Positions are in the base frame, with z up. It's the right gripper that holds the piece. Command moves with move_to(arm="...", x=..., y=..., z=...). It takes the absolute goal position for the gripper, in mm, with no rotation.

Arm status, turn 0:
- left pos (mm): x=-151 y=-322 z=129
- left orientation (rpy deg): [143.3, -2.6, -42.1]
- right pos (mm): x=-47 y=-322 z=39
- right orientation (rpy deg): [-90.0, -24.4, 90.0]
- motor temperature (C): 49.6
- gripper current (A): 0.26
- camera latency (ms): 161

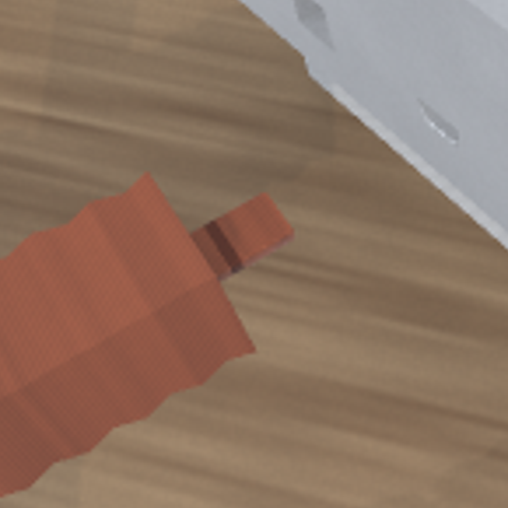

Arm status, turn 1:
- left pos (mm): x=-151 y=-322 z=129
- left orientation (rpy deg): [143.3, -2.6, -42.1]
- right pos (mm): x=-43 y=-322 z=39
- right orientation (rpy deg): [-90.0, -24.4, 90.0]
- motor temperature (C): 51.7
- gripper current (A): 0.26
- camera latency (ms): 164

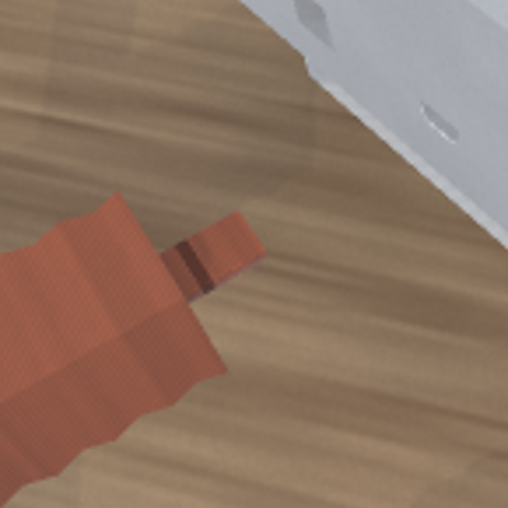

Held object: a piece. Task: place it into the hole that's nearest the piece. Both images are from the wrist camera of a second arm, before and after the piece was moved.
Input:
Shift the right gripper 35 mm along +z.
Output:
move_to(arm="right", x=-43, y=-322, z=74)
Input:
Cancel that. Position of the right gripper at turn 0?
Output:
x=-47 y=-322 z=39
